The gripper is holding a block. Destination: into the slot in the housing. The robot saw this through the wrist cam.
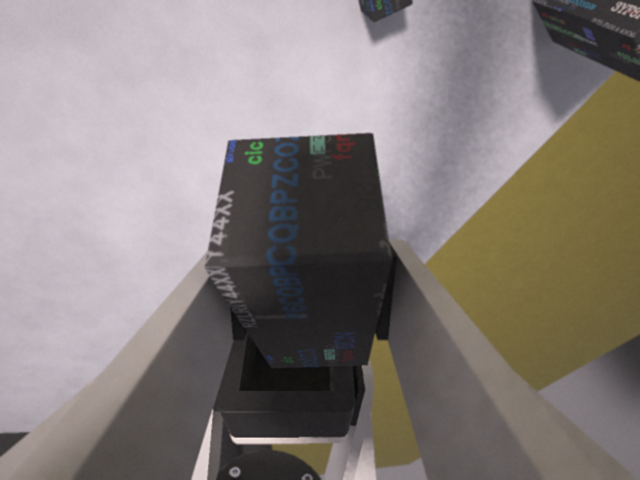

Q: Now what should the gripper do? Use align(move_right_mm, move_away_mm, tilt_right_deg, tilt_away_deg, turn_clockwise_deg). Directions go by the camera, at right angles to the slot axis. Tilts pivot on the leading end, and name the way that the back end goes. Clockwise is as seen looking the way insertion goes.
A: align(-9.6, 0.2, 5, 12, 0)
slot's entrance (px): [289, 347]
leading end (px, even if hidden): [318, 321]
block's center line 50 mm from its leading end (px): [304, 225]
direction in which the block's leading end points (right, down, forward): [0.05, 0.55, 0.84]
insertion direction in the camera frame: [-0.02, 0.71, 0.70]
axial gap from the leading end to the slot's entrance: 15.1 mm
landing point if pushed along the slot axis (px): [318, 346]
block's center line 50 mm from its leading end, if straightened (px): [323, 186]
